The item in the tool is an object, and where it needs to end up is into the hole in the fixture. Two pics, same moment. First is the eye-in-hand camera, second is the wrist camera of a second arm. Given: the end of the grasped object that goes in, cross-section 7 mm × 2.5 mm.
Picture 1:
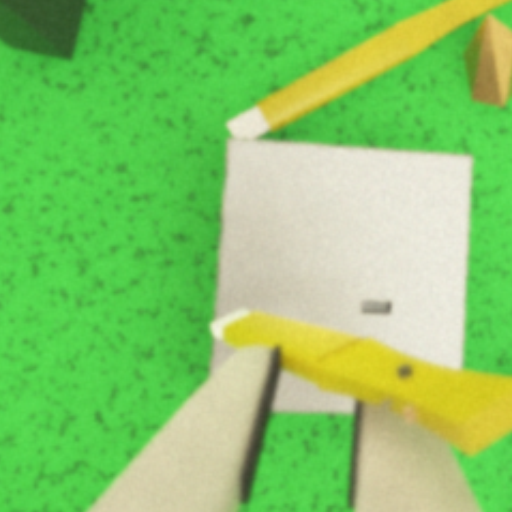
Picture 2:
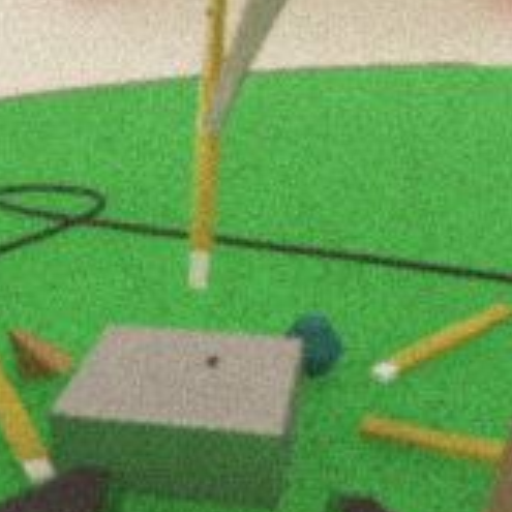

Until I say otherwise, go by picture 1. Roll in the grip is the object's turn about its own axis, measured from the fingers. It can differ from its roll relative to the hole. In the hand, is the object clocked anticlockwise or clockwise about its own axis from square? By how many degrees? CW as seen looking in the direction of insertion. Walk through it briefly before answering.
Across its tip, its midline runs from (226, 316) to (230, 328)
Square in the fingers, that would run from (229, 316) to (228, 328)
So it's rolled about 25° anticlockwise
Answer: Anticlockwise, 25 deg

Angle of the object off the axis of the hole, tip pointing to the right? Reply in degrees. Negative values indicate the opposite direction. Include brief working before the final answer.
Tip at (228, 322)
50 mm back along its center line: (333, 358)
If it were straight, that would be at (202, 352)
The difference has a component of 130.6 px to the right
At about 7.02 px/mm, that's 130.6 / 7.02 = 18.6 mm
Its back end leans asin(18.6 / 50) = 22° that way, so its tip points to the left
Answer: -22

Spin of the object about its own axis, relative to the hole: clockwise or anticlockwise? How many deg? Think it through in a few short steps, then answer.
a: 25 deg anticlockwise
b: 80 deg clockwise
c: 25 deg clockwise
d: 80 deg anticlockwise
Across its tip, its midline runs from (226, 316) to (230, 328)
Matched to the hole, that would run from (229, 316) to (228, 328)
So it's rolled about 25° anticlockwise
Answer: a

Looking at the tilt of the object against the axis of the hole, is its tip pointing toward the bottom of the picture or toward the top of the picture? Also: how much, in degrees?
Up, 2 deg
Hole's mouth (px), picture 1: (376, 307)
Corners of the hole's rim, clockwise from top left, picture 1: (361, 300), (392, 301), (391, 314), (361, 312)
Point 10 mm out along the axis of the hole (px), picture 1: (380, 310)
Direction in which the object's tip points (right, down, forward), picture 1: [-0.52, 0.04, 0.85]
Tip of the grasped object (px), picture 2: (197, 287)
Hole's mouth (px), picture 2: (211, 361)
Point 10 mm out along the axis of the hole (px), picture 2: (211, 331)
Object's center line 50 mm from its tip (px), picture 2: (210, 97)
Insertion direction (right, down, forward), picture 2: [0.03, 0.85, 0.53]
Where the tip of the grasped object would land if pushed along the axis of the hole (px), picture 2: (198, 413)
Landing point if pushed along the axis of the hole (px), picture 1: (240, 309)

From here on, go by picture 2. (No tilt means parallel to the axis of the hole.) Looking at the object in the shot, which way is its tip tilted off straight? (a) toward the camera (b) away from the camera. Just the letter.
a

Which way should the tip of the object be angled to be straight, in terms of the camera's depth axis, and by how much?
Away from the camera, 21°
